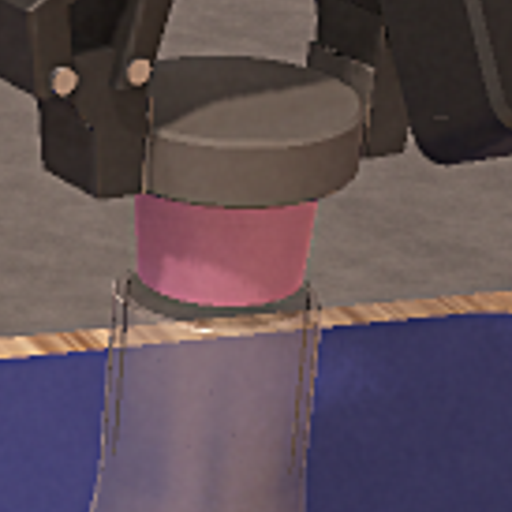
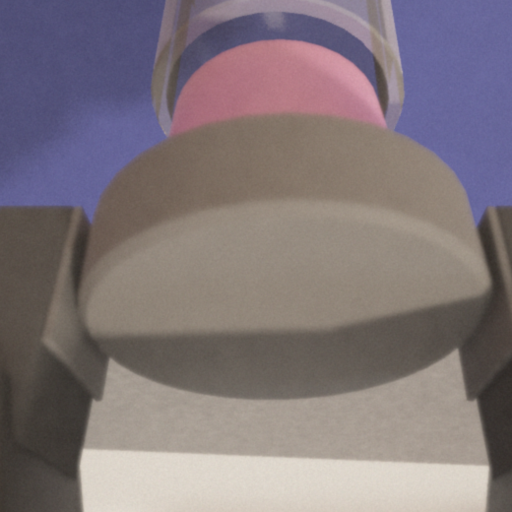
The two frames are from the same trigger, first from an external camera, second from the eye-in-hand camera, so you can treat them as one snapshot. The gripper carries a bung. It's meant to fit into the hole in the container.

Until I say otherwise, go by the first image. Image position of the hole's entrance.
[217, 293]

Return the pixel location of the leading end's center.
[219, 273]

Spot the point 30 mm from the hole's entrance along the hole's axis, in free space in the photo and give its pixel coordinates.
[231, 136]

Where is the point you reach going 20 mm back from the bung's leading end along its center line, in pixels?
[227, 170]

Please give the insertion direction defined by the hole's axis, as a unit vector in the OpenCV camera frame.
[-0.04, 0.90, 0.43]

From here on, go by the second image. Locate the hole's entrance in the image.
[277, 110]

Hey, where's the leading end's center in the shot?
[277, 128]

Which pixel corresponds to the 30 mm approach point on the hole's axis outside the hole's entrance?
[276, 279]

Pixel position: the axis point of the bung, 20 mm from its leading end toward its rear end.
[282, 236]

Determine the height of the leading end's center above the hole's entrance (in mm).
4

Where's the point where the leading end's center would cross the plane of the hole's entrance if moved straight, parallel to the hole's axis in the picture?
[277, 109]

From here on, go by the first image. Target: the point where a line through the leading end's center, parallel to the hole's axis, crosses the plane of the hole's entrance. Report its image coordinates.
[218, 293]

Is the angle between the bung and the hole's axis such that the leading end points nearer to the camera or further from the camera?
further

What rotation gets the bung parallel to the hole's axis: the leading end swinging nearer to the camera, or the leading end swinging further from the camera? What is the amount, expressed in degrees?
2° nearer

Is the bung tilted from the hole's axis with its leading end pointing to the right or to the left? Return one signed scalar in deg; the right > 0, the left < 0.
1

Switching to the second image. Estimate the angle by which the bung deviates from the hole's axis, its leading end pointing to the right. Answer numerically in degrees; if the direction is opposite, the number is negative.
-2

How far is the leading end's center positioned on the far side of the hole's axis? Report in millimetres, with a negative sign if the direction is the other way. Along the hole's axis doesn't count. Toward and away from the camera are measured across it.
0

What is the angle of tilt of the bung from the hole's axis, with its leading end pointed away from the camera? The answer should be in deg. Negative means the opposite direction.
2

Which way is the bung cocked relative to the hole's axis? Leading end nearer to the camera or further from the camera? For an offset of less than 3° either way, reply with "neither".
neither
